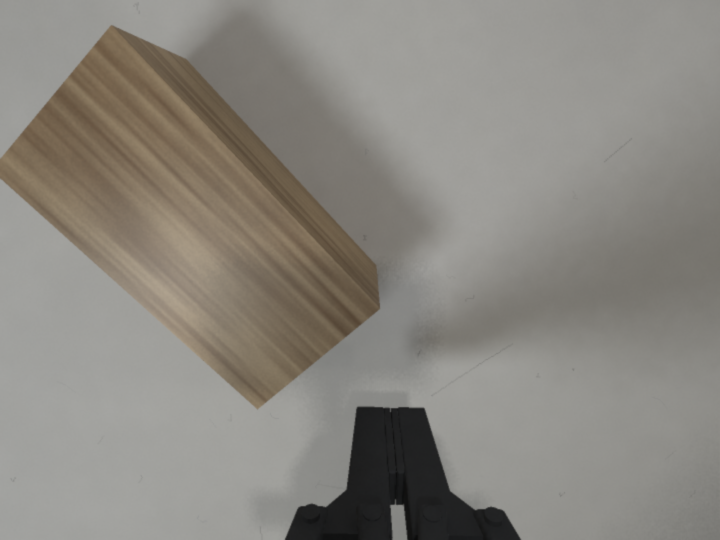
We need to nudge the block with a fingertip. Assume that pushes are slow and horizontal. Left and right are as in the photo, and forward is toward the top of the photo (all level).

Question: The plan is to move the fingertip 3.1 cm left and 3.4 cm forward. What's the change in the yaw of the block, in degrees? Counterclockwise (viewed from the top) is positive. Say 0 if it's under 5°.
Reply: 0

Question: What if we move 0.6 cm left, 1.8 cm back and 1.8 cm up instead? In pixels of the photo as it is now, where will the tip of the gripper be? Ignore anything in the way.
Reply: [373, 502]

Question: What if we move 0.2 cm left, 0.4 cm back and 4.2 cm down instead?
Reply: [379, 370]

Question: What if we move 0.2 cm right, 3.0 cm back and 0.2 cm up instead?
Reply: [393, 494]

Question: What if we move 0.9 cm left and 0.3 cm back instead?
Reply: [364, 428]

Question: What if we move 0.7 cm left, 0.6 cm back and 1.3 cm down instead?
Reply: [370, 413]
